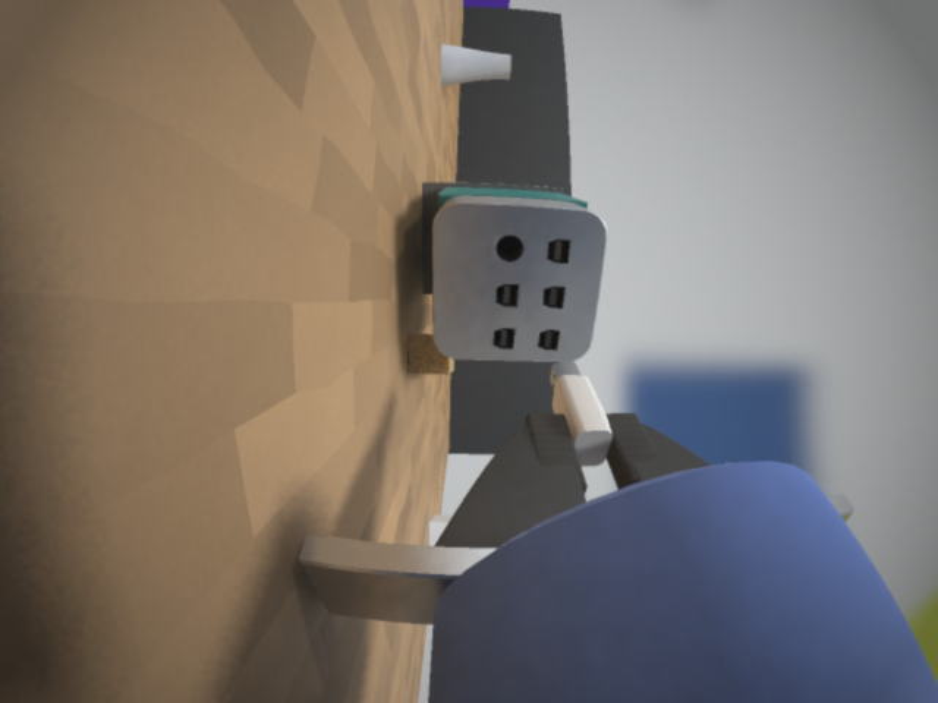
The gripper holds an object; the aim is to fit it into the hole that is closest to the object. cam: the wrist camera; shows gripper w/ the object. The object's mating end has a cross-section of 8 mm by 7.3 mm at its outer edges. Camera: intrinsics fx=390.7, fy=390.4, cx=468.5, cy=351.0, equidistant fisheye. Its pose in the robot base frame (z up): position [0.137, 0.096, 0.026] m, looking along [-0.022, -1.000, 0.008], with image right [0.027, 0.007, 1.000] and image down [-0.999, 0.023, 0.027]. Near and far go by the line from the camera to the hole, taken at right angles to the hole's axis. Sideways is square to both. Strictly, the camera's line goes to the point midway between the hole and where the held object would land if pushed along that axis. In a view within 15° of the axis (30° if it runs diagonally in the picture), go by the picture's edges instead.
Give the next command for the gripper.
It's lined up and straight, so slide it straight in.

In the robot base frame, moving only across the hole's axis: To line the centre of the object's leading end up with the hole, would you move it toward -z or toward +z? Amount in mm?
0.0 mm

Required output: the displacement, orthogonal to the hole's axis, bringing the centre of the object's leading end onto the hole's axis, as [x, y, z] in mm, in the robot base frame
[-0.1, -0.1, 0.0]

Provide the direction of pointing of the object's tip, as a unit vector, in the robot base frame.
[0.44, -0.90, 0.00]

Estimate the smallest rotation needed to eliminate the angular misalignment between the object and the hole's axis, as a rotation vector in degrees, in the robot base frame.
[0, 0, 0]

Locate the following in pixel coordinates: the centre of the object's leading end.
(562, 372)

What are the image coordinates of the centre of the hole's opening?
(548, 340)

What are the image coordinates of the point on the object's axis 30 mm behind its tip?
(584, 430)

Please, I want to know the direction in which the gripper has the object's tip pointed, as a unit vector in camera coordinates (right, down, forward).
[0.01, -0.46, 0.89]

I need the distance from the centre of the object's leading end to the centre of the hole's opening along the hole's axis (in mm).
24.4 mm

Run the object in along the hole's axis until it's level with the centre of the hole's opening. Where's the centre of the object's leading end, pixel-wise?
(548, 339)

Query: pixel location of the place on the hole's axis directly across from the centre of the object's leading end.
(561, 372)
